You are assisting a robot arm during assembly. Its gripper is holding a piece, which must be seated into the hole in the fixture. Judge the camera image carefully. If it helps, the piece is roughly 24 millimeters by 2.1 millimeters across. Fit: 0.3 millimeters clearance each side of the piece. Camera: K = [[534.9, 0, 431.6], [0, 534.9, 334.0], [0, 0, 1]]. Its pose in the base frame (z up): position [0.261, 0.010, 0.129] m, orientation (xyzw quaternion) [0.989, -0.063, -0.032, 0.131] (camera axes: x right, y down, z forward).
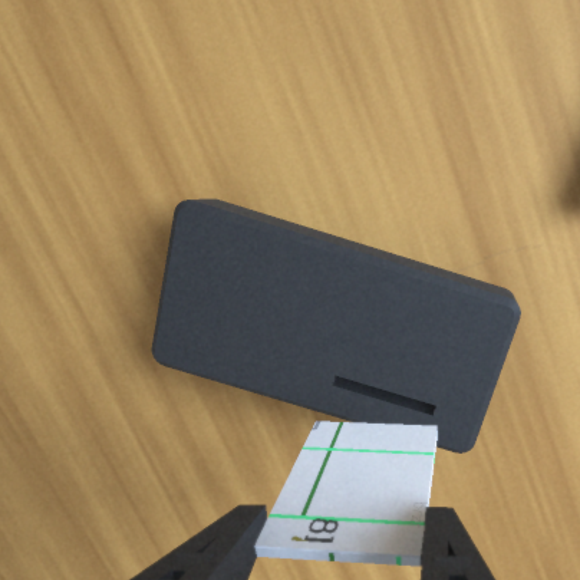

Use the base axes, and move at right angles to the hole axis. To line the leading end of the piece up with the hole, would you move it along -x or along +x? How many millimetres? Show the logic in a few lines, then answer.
Move right ≈ -0.7 mm, along [0.89, -0.45, 0.00]
Move to the far side ≈ 1.3 mm, along [-0.45, -0.89, 0.00]
x: -0.7 × 0.89 + 1.3 × -0.45 = -1.2 mm
So: -x, 1.2 mm
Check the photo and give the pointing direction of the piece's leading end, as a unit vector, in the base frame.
[0.06, 0.16, -0.99]
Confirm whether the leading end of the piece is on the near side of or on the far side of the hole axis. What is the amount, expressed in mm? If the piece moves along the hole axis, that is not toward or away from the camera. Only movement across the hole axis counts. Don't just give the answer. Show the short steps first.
Leading end at (376, 427), hole at (384, 395)
Gap along the axis ≈ 19.1 mm
Pushed straight in, it lands at (388, 391)
Its miss has a component of 5.1 px to the near side
Scale that way ≈ 4.03 px/mm
Offset = 5.1 / 4.03 = 1.3 mm
So: near side, 1.3 mm
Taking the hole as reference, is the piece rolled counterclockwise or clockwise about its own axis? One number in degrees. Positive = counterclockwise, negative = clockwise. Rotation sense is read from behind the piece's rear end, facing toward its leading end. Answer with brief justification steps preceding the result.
Across its leading end, its midline runs from (316, 425) to (437, 429)
Matched to the hole, that would run from (317, 410) to (435, 444)
So it's rolled about 17° counterclockwise
So: 17
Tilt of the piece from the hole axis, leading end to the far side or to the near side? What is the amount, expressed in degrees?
near side, 10 degrees
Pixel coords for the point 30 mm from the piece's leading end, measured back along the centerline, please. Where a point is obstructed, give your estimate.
(340, 546)
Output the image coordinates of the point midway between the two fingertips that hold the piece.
(346, 517)
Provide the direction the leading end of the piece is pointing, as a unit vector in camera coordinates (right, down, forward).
[0.08, -0.42, 0.90]
